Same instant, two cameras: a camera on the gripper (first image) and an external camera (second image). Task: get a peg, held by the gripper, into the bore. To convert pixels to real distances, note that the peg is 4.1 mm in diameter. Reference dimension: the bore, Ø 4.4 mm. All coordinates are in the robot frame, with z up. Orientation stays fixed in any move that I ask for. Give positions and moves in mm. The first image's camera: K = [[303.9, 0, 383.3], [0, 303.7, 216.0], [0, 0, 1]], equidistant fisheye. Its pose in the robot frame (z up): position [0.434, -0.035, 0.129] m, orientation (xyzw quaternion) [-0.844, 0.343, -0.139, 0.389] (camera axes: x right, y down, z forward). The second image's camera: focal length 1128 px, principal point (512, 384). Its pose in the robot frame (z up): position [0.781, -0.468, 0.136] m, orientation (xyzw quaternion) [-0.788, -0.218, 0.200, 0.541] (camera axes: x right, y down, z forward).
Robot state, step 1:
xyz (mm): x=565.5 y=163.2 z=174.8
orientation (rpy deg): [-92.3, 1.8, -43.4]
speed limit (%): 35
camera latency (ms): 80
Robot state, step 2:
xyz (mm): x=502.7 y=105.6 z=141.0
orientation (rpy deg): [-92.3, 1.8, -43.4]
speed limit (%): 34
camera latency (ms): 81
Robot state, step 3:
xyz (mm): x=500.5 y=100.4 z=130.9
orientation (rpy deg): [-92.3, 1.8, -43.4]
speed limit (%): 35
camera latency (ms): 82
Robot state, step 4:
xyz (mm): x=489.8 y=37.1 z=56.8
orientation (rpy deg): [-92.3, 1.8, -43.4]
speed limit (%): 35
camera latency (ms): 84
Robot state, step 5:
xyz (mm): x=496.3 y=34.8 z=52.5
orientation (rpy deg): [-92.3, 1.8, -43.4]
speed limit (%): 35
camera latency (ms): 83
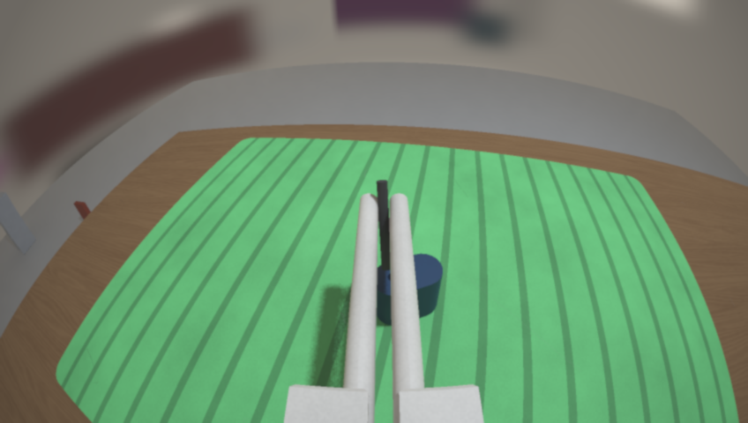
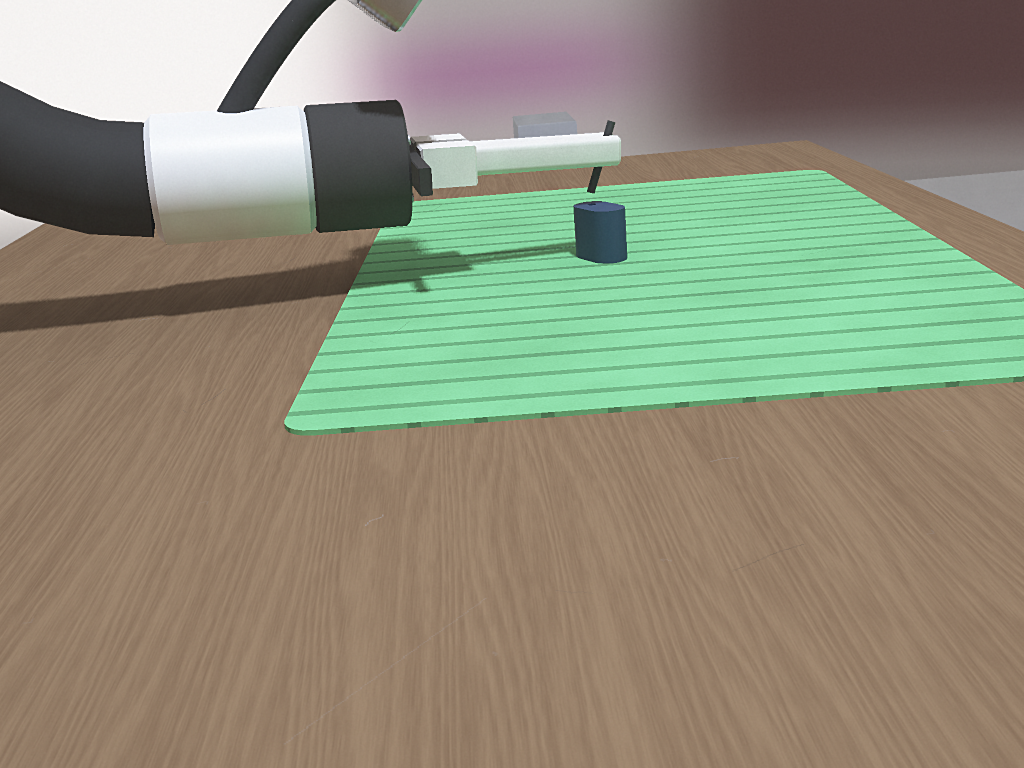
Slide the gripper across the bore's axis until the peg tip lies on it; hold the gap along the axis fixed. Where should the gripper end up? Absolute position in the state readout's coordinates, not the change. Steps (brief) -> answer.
Now at x=496.3 y=34.8 z=52.5
Move by x=1.6 y=-2.0 z=0.0
x: 496.3 + 1.6 = 497.9
y: 34.8 - 2.0 = 32.8
z: 52.5 + 0.0 = 52.5
Final answer: x=497.9 y=32.8 z=52.5

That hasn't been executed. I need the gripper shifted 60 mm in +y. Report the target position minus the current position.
x=0.0 y=60.0 z=0.0

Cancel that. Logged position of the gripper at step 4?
x=489.8 y=37.1 z=56.8

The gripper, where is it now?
x=496.3 y=34.8 z=52.5
